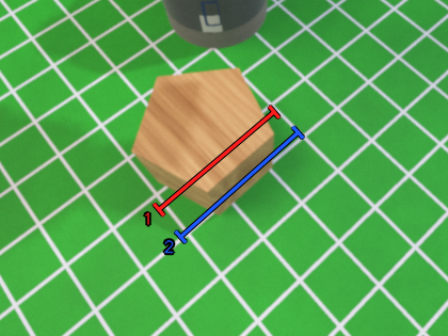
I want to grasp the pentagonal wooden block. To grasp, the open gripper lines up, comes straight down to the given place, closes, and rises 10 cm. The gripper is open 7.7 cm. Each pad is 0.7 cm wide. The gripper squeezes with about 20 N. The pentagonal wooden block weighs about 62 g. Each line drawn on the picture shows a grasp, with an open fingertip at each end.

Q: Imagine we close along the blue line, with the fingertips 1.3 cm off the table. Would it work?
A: Yes.
